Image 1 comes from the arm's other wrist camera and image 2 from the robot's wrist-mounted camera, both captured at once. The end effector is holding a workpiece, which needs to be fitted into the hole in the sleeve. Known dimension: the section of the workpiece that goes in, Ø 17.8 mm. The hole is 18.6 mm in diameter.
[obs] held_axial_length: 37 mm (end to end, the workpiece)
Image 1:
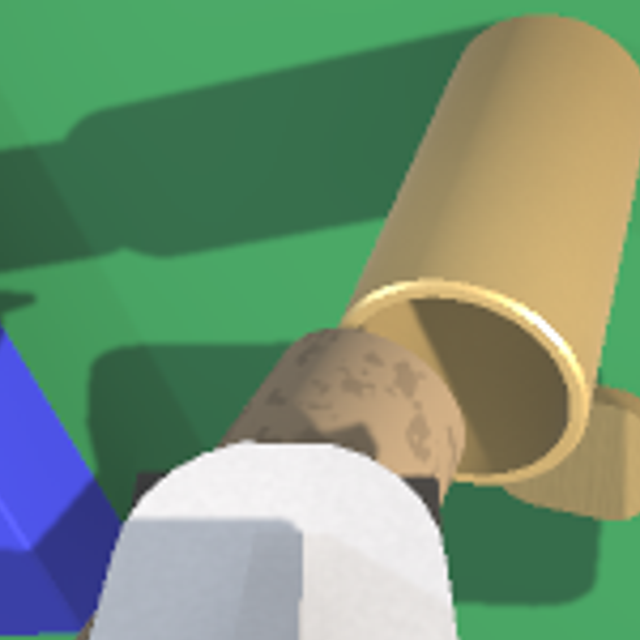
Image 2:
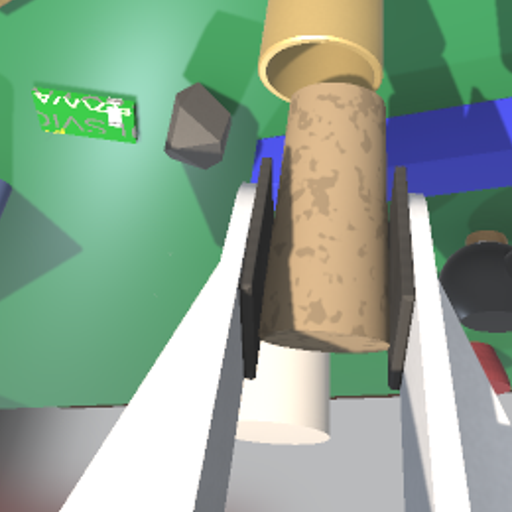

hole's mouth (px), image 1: (455, 389)
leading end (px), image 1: (368, 410)
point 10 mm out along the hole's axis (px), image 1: (426, 477)
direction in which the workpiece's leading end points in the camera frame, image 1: [0.42, -0.45, 0.78]
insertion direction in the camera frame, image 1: [0.32, -0.48, 0.82]
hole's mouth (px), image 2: (319, 76)
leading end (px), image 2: (337, 105)
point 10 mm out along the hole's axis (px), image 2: (315, 128)
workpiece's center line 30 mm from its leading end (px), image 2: (326, 290)
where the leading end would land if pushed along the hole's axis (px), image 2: (338, 100)
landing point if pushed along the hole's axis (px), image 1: (372, 401)
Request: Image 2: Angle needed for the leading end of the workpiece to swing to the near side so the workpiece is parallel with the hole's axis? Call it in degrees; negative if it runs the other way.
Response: -6
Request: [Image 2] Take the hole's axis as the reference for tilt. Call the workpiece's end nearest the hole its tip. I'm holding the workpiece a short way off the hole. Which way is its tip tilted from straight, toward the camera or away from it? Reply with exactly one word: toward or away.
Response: toward
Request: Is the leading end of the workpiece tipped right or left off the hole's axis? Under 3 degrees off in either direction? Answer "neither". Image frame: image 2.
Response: neither
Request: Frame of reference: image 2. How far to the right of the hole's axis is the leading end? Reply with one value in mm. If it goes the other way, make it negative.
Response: 3
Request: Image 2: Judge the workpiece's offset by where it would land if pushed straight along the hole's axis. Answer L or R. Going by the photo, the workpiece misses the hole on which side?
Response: R
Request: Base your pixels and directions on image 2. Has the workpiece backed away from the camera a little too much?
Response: Yes
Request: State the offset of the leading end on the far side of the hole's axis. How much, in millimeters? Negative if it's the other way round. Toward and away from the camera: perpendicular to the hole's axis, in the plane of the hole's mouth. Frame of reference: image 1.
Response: 5
